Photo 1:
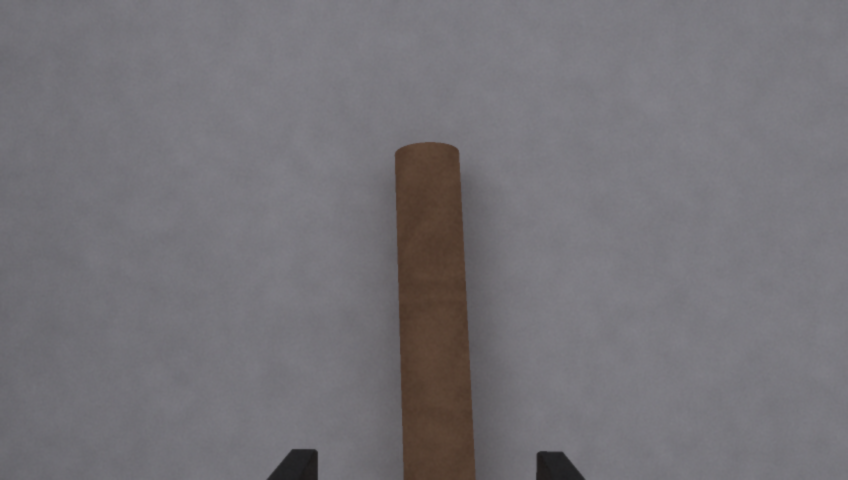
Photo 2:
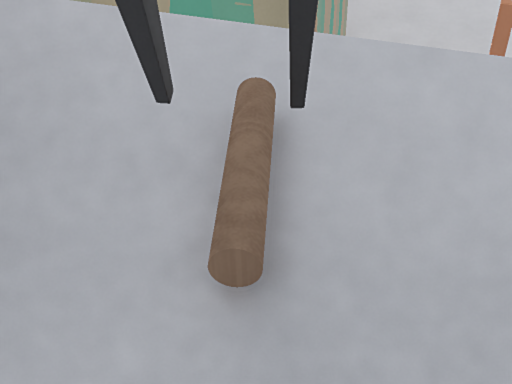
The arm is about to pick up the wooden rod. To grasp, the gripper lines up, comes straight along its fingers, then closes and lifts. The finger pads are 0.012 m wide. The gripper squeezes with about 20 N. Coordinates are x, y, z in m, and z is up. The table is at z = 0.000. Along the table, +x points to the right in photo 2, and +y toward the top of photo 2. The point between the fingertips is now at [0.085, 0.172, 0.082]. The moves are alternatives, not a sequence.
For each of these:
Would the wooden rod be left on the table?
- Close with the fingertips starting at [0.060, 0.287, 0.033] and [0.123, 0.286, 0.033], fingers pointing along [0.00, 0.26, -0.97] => Yes.
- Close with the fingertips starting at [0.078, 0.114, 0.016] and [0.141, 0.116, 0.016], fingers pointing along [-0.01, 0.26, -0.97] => Yes.
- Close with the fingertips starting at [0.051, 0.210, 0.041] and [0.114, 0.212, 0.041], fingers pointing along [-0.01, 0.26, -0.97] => Yes.
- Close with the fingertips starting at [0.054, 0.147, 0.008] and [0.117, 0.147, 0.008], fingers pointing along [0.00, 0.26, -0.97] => No.
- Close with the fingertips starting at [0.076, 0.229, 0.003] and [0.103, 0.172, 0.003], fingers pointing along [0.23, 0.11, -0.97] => Yes.
